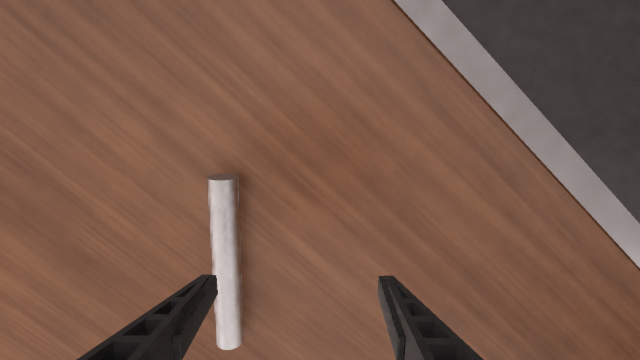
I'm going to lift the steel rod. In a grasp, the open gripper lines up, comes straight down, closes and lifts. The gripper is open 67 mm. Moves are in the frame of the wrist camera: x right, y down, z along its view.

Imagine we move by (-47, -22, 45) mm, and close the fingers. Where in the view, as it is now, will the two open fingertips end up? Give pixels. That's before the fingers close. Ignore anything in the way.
(159, 218) and (279, 219)

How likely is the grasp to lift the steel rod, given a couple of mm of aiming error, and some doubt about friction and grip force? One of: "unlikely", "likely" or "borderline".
unlikely

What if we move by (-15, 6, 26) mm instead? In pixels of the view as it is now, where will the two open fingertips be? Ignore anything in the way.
(203, 279) and (337, 279)

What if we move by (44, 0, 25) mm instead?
(322, 267) and (457, 268)
